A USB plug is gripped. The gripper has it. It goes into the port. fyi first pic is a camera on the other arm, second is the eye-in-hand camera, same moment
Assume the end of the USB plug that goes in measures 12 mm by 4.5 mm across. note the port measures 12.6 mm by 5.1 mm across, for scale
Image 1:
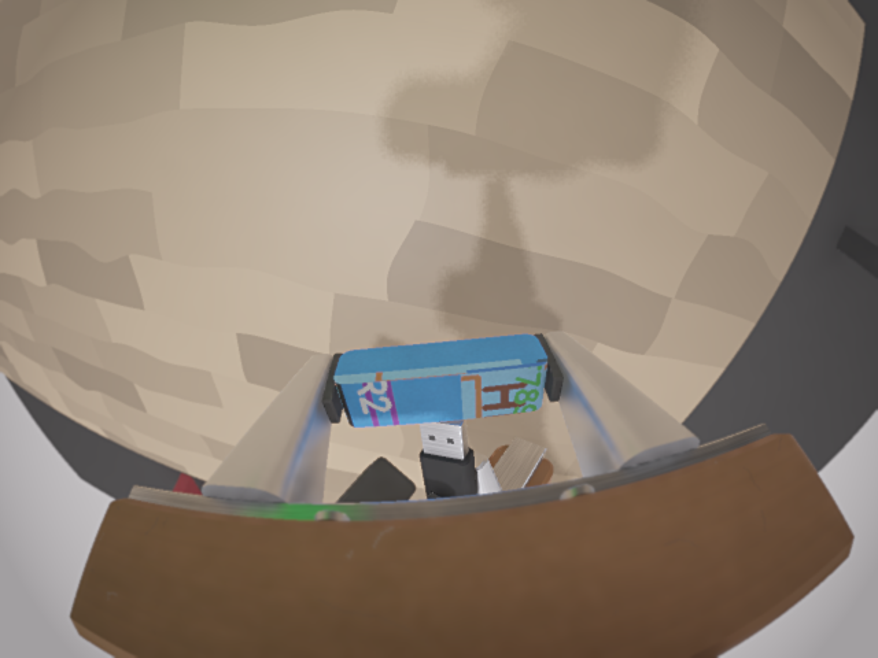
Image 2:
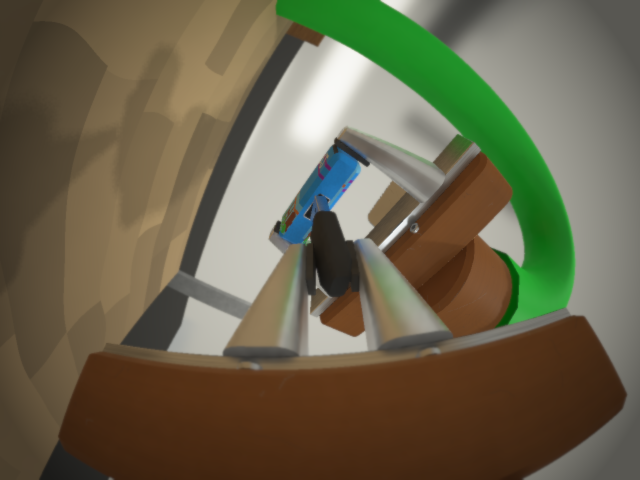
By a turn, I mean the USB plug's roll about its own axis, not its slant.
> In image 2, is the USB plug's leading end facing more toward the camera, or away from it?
away
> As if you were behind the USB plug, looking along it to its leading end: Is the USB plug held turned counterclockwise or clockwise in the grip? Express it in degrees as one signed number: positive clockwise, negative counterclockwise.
15
